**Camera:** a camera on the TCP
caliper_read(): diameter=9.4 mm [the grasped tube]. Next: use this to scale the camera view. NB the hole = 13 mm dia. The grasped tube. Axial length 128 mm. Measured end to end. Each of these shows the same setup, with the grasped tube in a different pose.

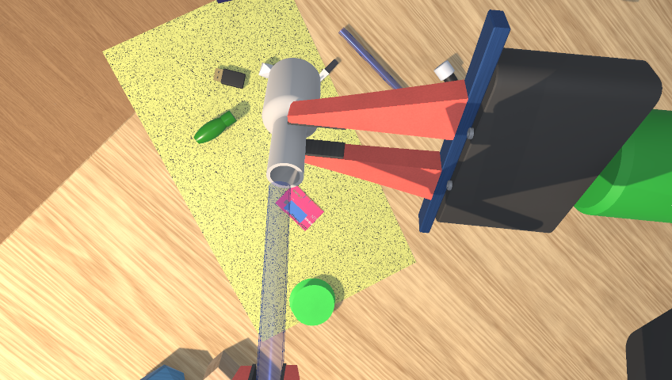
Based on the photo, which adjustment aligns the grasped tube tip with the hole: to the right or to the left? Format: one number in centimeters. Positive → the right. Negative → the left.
0.18

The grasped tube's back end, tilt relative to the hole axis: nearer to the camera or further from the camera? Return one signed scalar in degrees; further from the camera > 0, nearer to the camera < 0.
15

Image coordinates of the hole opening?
[285, 176]

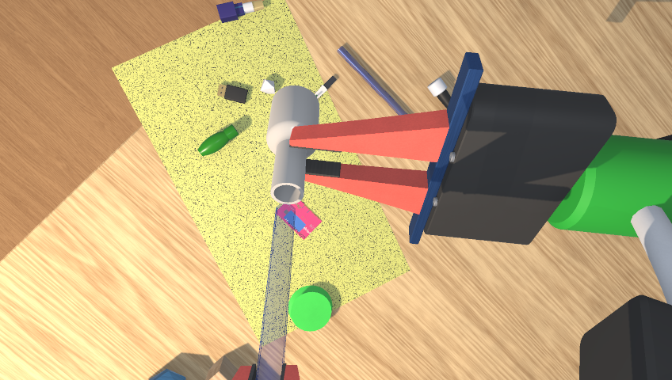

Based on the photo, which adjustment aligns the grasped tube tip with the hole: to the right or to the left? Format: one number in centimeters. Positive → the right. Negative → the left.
0.00

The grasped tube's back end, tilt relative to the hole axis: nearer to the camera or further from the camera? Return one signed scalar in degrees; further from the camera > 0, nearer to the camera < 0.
0

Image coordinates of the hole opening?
[287, 193]

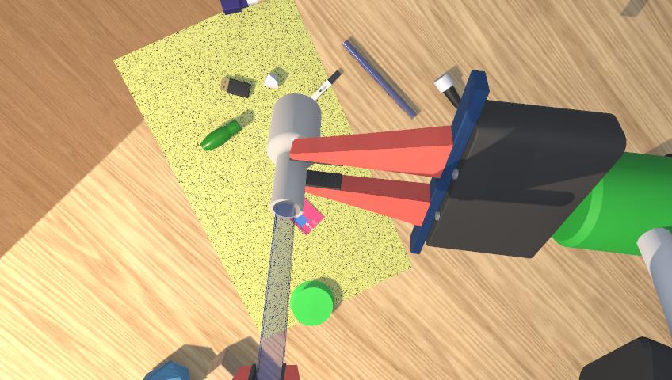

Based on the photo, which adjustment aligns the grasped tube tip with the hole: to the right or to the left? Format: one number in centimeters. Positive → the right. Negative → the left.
0.04

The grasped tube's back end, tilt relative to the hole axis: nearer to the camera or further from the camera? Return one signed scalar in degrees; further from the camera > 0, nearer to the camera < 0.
-2

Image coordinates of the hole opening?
[286, 209]

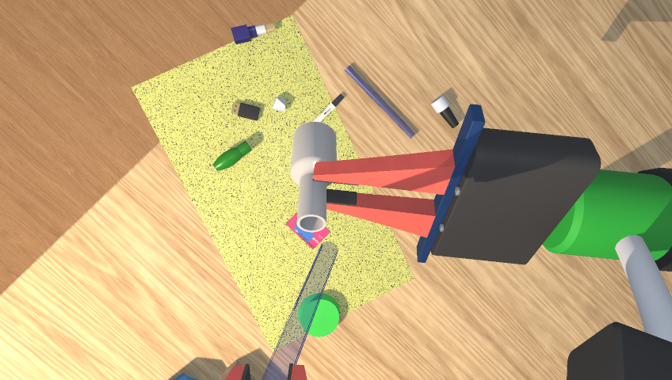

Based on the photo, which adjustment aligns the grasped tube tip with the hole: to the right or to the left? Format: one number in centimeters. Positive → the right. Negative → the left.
-0.97

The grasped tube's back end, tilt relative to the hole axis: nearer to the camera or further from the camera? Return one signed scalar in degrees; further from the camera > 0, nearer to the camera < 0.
-20

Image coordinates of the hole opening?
[311, 223]

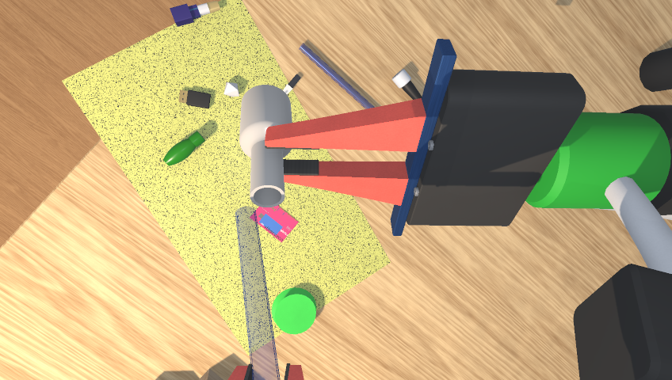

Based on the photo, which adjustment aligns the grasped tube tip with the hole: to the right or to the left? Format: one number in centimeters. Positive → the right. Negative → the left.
1.00

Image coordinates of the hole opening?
[267, 196]

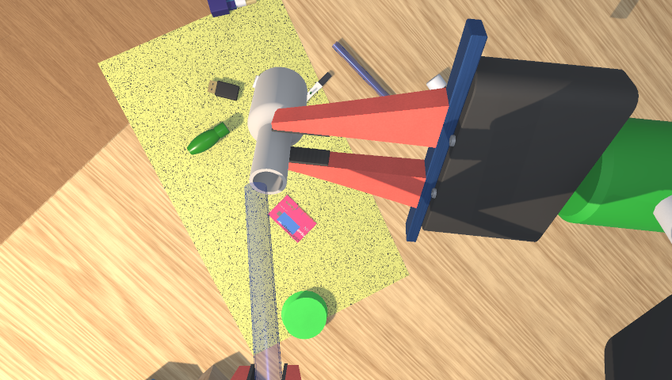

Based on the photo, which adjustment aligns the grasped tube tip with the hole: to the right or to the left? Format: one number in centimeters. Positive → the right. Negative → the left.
0.48

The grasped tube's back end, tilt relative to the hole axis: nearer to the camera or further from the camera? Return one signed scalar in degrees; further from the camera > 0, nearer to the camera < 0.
16

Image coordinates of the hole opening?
[268, 182]

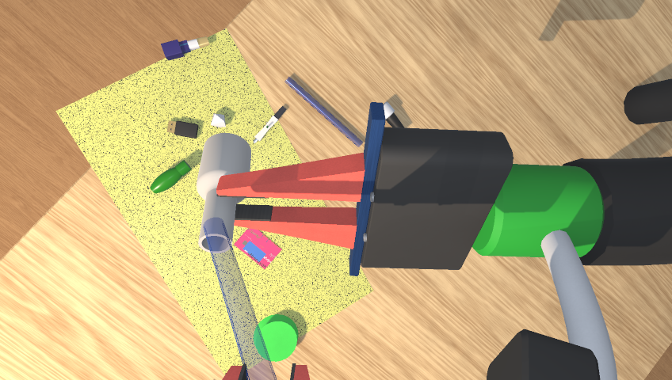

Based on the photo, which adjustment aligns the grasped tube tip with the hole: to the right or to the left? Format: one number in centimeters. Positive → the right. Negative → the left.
0.21

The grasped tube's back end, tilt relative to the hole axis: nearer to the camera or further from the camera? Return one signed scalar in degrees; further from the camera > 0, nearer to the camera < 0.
-6

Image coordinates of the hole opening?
[215, 243]
